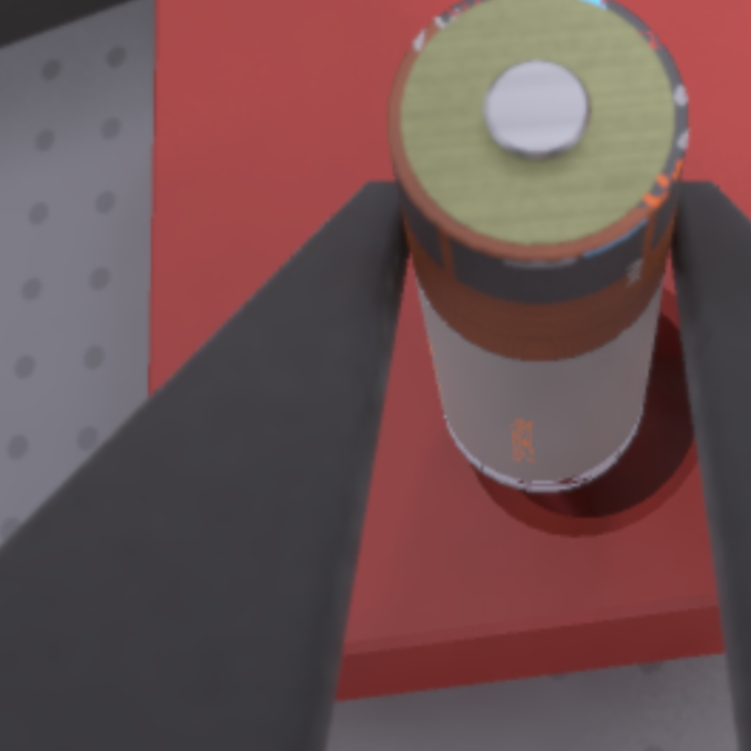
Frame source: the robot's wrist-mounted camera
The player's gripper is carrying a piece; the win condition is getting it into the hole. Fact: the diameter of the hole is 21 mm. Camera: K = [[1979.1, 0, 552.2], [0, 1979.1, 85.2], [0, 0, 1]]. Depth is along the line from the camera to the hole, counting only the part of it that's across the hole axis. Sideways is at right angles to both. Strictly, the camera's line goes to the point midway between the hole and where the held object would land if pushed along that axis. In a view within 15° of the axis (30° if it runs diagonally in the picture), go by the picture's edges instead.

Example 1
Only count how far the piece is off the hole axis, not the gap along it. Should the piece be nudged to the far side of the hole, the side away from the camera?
No
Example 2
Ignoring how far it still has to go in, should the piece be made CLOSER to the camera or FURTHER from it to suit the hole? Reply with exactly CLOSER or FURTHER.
CLOSER
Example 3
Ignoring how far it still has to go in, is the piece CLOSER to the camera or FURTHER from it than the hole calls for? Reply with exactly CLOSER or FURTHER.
FURTHER
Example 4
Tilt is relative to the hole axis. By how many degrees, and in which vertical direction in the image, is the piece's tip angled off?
13° down
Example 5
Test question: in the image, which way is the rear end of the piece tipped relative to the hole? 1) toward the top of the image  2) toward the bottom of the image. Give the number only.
1
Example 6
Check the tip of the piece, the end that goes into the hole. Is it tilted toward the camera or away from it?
Away from it
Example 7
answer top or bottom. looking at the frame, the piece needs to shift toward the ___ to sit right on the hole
top
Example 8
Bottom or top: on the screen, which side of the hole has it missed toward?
bottom
